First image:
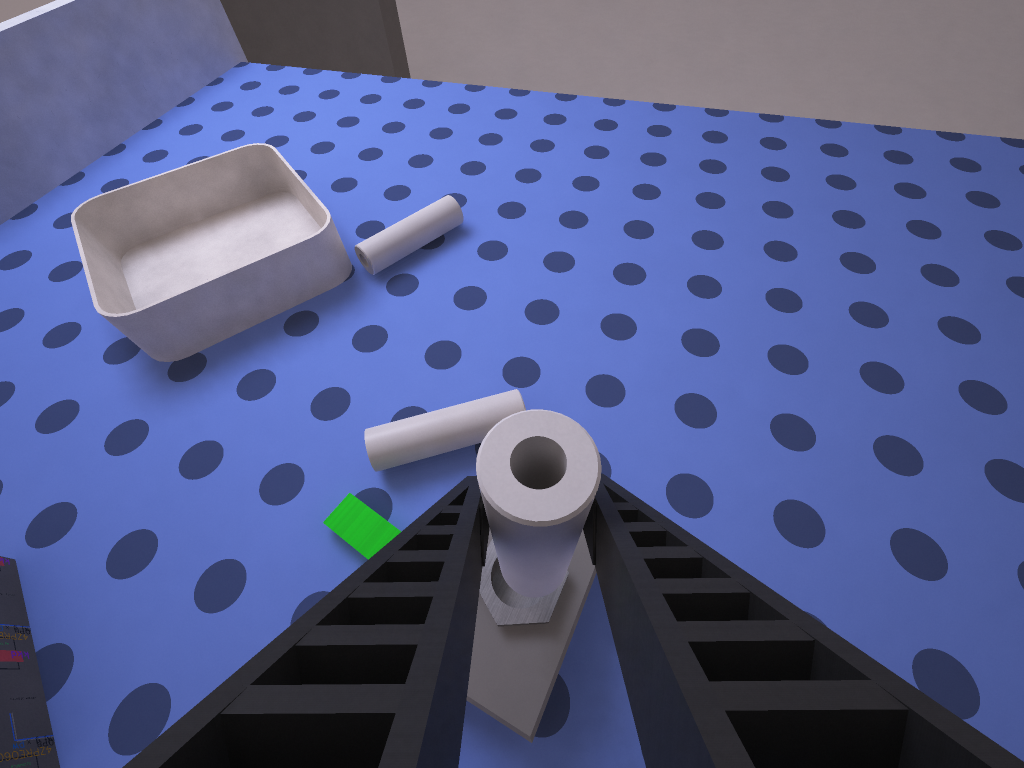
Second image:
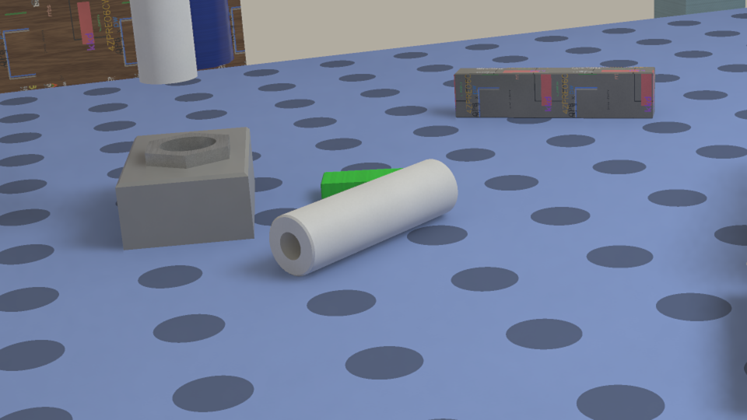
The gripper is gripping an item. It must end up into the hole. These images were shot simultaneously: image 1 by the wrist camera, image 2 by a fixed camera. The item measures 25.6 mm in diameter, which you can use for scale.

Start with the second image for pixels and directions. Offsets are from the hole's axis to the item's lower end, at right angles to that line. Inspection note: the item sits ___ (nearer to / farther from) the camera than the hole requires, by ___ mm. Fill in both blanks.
Nearer to, 1.9 mm
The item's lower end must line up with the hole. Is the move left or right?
right
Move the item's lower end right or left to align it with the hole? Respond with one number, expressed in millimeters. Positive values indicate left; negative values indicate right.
-5.1
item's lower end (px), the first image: (533, 560)
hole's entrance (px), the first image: (520, 575)
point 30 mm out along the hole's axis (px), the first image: (519, 560)
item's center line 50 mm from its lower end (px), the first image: (535, 521)
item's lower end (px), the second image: (168, 78)
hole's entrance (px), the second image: (187, 143)
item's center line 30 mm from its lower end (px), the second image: (160, 10)
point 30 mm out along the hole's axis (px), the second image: (180, 79)
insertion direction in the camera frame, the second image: [0.06, 0.95, 0.30]
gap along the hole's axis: 31.3 mm
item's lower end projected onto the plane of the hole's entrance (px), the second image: (176, 145)
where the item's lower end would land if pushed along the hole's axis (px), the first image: (532, 576)
